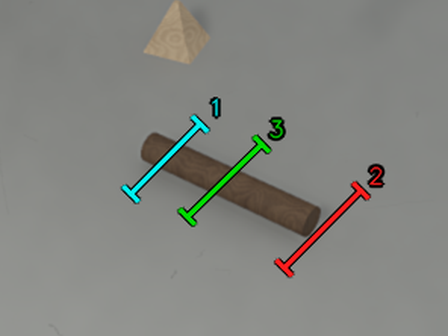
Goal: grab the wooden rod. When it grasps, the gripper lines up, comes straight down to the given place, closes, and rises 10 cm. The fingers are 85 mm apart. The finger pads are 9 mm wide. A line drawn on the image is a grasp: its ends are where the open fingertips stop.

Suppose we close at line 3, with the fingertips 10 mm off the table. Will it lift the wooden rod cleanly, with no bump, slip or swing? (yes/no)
yes
